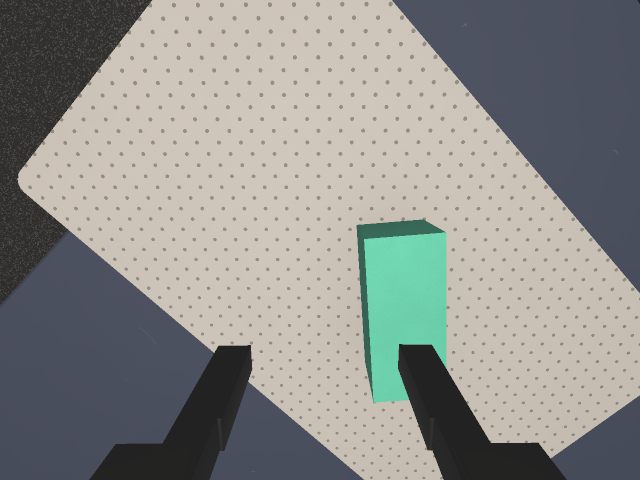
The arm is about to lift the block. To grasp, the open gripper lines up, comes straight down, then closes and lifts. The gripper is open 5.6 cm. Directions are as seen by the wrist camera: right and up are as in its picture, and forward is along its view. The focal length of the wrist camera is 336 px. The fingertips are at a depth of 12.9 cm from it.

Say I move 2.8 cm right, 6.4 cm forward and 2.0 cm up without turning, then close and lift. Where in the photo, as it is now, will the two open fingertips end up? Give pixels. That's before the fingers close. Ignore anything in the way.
(322, 282) and (421, 281)

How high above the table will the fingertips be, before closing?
0.4 cm

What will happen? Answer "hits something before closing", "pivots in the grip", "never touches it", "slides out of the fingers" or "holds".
hits something before closing
